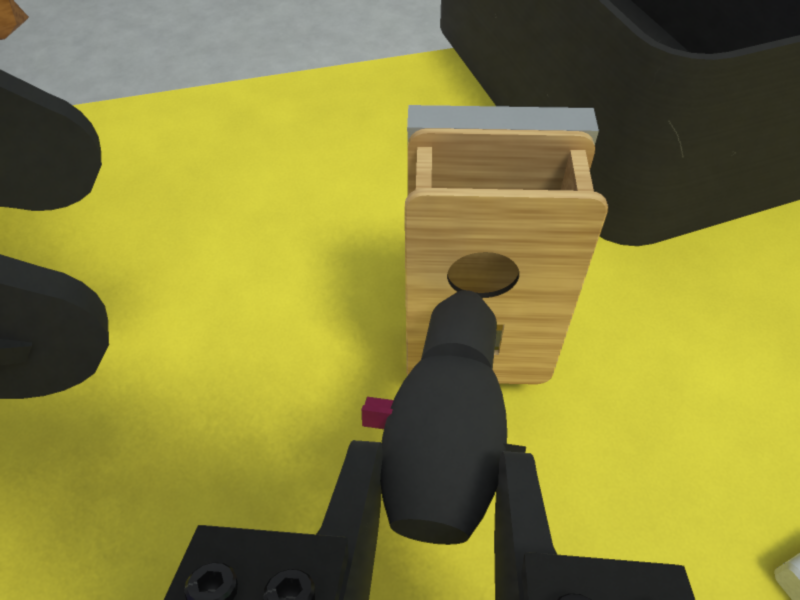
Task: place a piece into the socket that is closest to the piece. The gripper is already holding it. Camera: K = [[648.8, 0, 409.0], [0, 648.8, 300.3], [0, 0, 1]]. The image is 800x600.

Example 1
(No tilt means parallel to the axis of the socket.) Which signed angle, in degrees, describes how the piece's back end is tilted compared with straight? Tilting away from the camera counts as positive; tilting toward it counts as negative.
-15.2°

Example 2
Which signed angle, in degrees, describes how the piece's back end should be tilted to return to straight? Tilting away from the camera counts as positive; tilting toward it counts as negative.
+15.2°

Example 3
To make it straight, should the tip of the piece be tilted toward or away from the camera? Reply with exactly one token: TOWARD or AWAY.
TOWARD

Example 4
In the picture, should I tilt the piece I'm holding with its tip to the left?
Yes

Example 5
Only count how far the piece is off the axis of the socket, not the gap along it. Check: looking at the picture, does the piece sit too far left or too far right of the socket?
Too far left

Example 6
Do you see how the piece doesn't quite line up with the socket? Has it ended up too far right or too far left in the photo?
It's ended up too far left.

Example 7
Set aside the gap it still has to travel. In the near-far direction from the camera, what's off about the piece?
It's too far from the camera.

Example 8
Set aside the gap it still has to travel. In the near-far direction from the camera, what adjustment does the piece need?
Move it nearer the camera.

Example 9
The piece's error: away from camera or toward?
Away from the camera.
